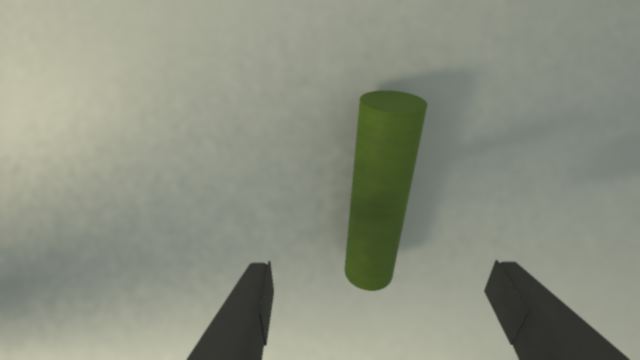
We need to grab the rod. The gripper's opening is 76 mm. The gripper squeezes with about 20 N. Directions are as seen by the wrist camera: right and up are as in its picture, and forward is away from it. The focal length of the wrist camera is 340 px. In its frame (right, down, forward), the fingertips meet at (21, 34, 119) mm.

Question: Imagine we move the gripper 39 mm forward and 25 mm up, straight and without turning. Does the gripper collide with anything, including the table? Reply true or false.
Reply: true
